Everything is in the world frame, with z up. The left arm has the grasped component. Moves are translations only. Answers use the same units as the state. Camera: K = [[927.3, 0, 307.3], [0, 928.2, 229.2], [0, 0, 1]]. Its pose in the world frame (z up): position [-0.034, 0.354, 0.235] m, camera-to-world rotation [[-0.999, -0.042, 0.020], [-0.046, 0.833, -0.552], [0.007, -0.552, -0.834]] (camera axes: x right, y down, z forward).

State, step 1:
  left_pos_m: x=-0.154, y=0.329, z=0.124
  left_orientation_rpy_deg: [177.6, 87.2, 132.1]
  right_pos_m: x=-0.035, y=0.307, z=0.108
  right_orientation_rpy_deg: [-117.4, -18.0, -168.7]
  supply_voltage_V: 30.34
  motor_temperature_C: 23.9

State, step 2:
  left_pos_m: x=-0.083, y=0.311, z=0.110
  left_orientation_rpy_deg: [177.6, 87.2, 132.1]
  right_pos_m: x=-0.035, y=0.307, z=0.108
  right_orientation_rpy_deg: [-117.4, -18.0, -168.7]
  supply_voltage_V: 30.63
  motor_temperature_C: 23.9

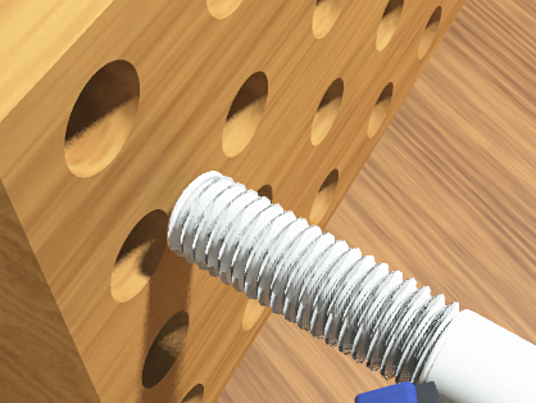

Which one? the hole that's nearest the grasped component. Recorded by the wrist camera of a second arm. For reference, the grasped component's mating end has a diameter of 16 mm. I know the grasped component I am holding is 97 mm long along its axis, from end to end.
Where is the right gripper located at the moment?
x=-0.035, y=0.307, z=0.108

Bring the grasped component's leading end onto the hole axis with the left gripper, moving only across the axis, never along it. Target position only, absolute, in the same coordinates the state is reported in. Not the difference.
x=-0.078, y=0.322, z=0.110
